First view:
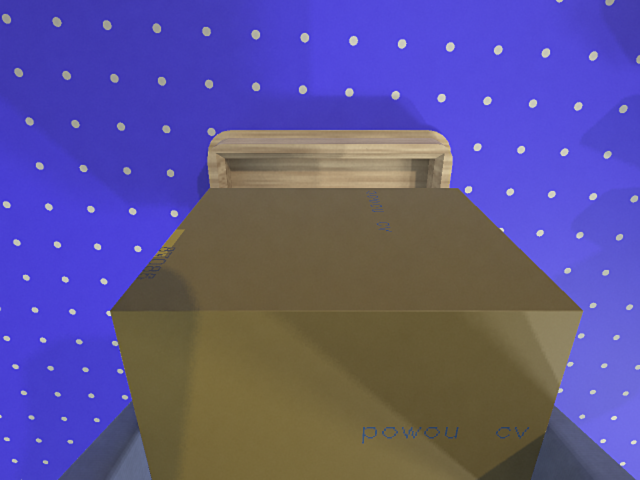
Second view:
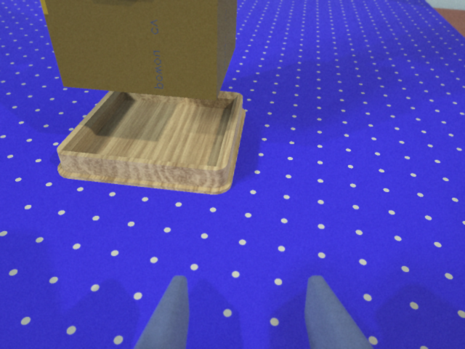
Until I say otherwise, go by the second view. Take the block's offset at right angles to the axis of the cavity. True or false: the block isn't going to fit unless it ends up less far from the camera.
False

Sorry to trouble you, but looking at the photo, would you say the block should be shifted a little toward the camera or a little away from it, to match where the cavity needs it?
away

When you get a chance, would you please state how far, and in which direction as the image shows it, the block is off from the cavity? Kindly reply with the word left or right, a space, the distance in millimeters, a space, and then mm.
right 1.8 mm
